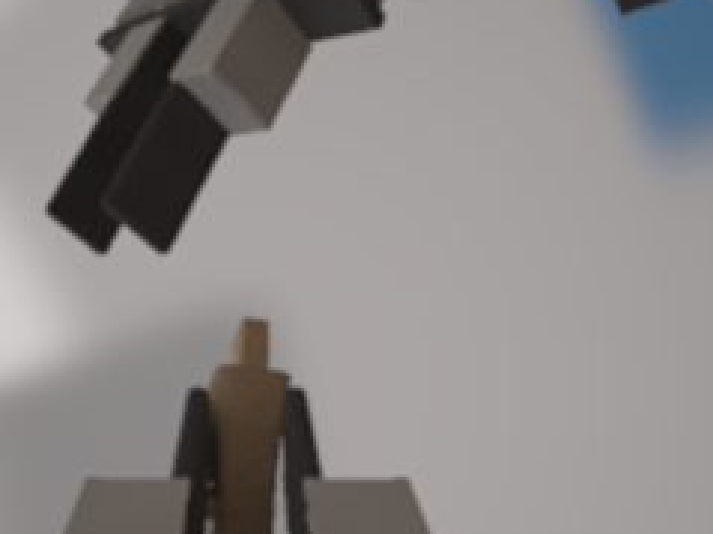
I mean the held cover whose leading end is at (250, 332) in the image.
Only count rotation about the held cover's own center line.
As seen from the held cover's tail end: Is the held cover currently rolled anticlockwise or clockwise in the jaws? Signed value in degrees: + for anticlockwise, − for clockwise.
-12.3
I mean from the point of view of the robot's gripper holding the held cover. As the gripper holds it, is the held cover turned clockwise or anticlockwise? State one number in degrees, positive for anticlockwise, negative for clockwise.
-12.3
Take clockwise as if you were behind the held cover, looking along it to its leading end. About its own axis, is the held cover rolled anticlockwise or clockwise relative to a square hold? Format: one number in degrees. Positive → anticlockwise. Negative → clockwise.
-12.3
